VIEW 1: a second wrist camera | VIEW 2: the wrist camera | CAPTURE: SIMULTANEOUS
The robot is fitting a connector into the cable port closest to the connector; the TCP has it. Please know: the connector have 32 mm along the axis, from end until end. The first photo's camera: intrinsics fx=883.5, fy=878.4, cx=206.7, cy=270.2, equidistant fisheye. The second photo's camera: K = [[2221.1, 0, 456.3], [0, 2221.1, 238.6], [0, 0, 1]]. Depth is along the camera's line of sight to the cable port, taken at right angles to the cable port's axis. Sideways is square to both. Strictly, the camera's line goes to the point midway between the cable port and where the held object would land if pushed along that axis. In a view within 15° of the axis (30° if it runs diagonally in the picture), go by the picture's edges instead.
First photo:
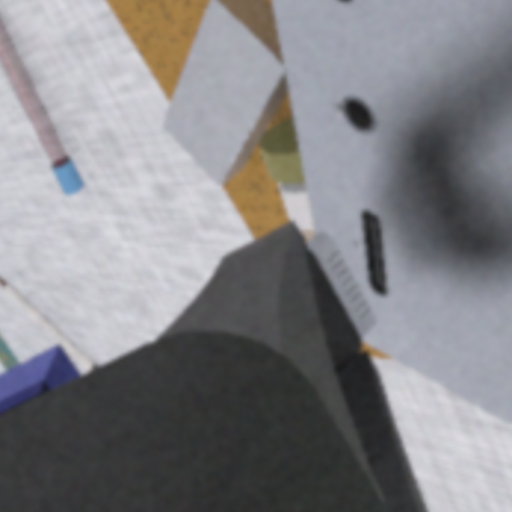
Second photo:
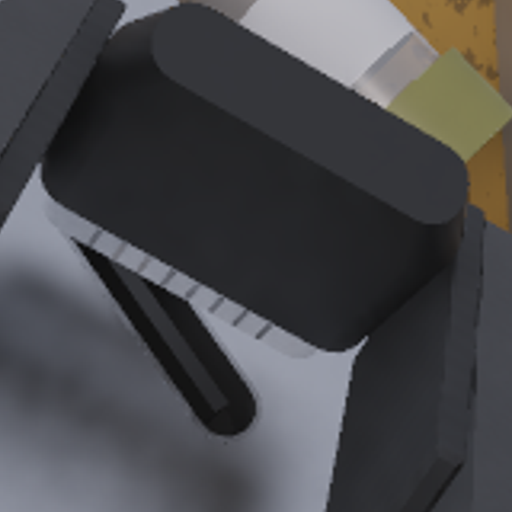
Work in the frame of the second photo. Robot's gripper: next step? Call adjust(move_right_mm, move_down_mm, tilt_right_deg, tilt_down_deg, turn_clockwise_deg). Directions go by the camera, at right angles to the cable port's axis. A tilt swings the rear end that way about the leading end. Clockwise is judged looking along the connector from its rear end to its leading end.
adjust(0.0, 0.1, 0, 0, 28)

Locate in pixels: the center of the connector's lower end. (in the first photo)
[348, 278]

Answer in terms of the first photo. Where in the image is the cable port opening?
[374, 254]

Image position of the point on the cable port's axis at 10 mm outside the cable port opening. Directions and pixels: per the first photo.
[346, 281]

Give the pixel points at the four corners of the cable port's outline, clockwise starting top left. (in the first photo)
[360, 207], [380, 216], [387, 298], [369, 289]

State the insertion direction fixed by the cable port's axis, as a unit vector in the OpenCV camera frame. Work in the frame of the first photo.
[0.71, -0.58, 0.40]

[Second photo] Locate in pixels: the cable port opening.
[155, 306]

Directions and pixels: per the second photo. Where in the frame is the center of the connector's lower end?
[185, 268]

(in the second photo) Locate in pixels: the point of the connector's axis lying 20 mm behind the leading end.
[261, 176]

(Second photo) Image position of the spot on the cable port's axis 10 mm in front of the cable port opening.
[188, 266]

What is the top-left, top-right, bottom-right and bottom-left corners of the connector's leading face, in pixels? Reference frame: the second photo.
[61, 167], [331, 318], [307, 369], [33, 217]

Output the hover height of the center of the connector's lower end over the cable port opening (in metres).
0.0091

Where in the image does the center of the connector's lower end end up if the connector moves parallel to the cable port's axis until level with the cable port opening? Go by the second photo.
[155, 305]

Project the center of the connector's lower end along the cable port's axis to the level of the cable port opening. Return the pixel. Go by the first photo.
[374, 254]
